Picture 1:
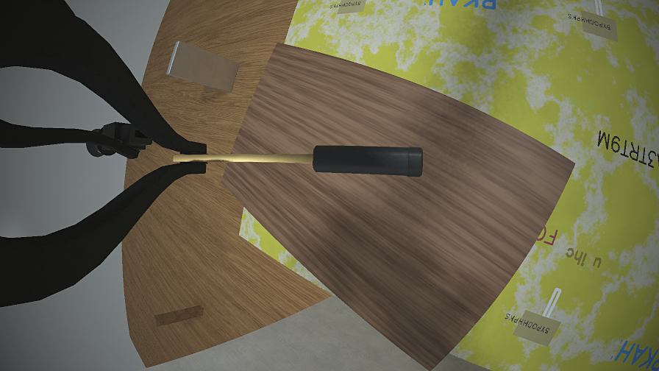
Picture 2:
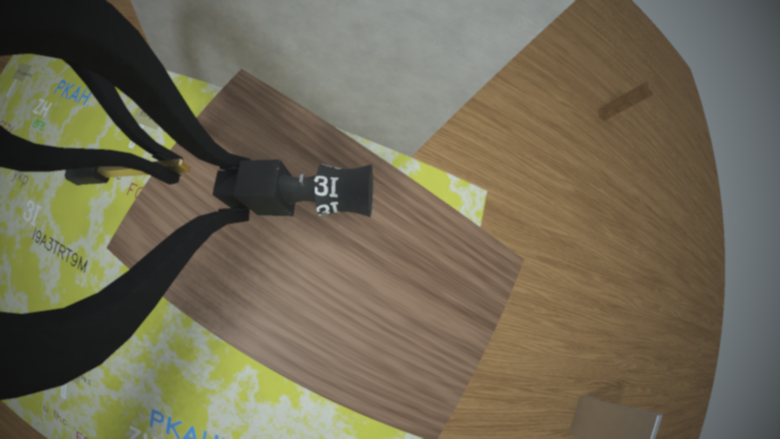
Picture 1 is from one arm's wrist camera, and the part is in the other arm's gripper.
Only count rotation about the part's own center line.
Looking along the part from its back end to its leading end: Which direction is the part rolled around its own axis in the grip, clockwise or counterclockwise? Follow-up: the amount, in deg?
clockwise, 20 deg

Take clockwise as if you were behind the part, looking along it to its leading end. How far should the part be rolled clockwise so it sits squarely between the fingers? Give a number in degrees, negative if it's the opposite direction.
-20
